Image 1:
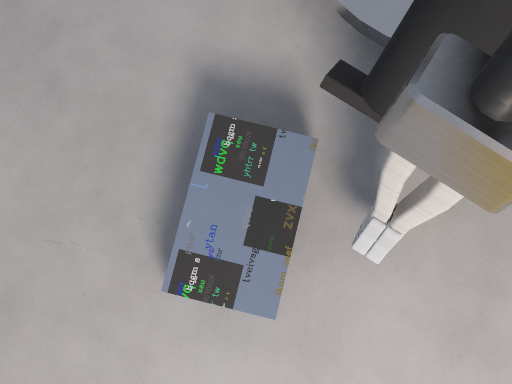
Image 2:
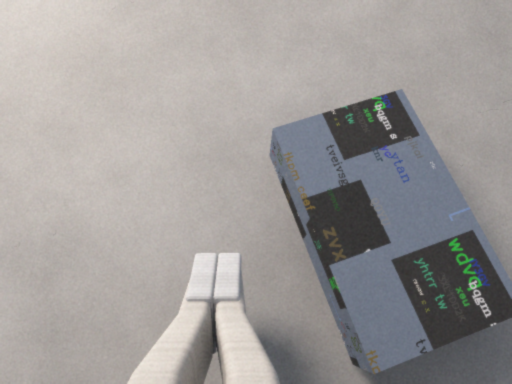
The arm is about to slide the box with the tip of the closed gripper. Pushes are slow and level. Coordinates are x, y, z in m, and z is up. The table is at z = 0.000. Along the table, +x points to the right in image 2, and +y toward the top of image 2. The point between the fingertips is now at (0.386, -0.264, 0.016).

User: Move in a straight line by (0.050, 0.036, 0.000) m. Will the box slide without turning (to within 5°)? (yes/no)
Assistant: no

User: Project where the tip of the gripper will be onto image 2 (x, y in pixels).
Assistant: (362, 179)

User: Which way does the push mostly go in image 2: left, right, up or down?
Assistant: right

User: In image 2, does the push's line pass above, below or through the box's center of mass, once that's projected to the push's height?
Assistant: Above it
